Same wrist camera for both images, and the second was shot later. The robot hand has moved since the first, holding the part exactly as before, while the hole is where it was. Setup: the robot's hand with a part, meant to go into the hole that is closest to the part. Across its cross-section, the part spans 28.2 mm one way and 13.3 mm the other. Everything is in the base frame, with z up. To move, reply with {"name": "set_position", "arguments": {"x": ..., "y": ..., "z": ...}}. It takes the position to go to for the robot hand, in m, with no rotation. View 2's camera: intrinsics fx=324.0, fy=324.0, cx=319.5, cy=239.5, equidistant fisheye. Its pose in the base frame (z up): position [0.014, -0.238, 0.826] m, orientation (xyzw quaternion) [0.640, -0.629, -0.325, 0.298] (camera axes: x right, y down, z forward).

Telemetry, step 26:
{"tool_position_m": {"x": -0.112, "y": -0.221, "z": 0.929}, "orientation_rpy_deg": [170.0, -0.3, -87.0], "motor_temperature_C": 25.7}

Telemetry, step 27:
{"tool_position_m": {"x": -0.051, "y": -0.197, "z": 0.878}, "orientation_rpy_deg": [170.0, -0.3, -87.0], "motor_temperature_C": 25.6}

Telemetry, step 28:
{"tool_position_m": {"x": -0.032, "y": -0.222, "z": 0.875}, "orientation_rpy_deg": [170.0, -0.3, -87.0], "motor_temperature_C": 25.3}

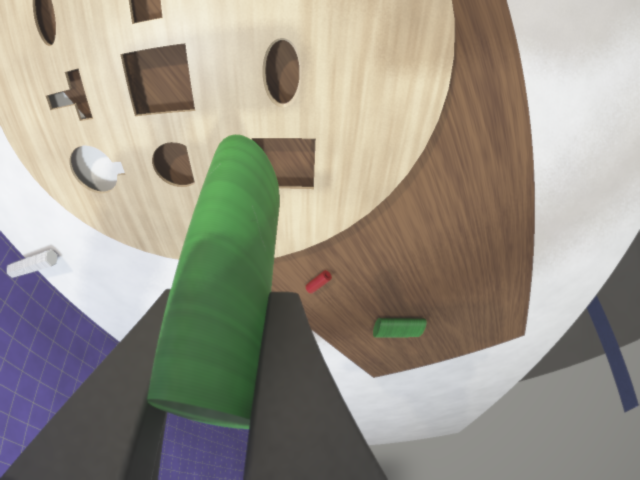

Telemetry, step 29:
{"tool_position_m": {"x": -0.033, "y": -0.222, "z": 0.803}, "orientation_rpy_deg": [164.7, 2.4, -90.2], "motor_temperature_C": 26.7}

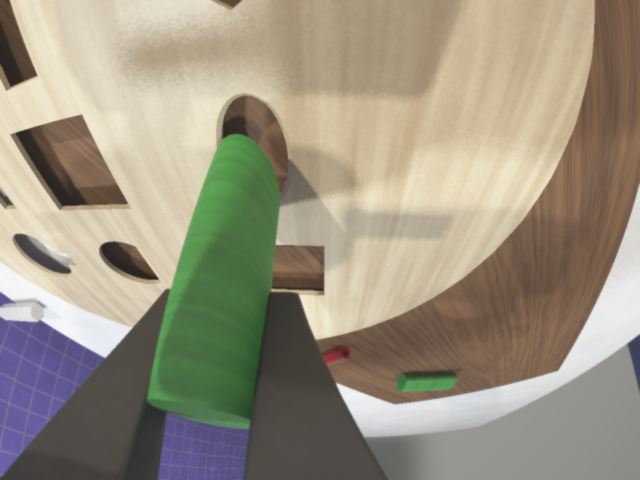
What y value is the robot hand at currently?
-0.222
